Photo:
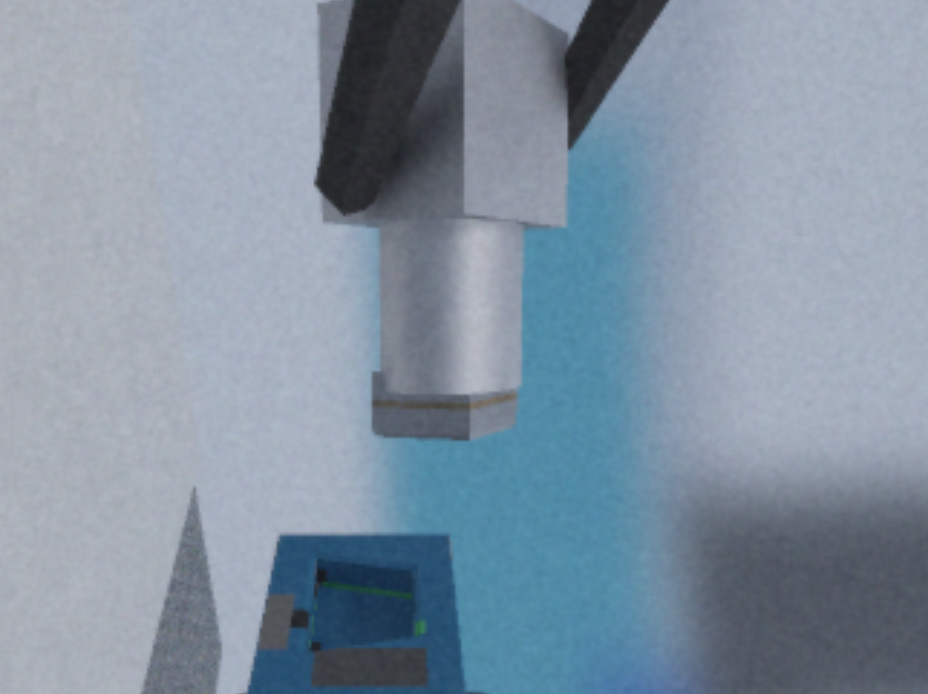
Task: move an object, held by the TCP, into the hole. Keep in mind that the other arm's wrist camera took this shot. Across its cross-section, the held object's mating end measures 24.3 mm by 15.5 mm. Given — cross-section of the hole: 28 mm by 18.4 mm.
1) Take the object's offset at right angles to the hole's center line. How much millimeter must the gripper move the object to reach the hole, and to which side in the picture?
15.3 mm to the left

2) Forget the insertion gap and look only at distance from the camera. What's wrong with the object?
Too far from the camera.

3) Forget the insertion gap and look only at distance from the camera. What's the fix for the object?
Move it toward the camera.

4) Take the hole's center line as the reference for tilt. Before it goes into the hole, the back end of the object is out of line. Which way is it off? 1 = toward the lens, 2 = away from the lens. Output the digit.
2
